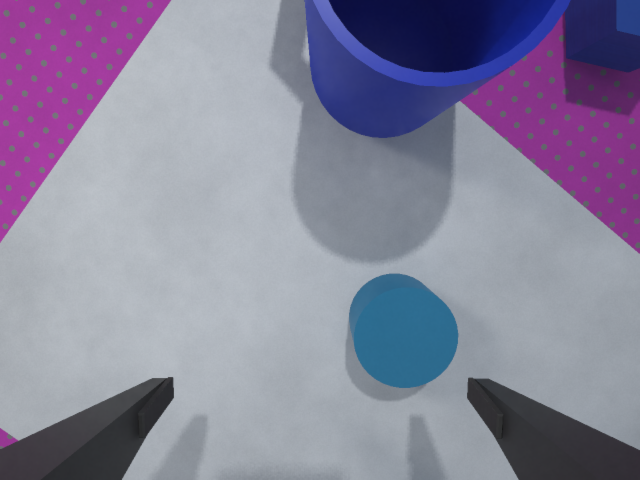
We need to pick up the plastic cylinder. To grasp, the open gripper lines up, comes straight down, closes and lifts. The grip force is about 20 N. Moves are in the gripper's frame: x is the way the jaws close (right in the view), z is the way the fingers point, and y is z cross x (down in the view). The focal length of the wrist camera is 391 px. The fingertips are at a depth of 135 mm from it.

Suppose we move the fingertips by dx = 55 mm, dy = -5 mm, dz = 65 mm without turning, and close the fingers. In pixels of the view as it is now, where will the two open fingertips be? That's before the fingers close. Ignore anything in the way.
[330, 315] and [528, 316]

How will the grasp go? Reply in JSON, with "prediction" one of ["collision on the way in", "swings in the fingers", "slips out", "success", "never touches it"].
{"prediction": "success"}
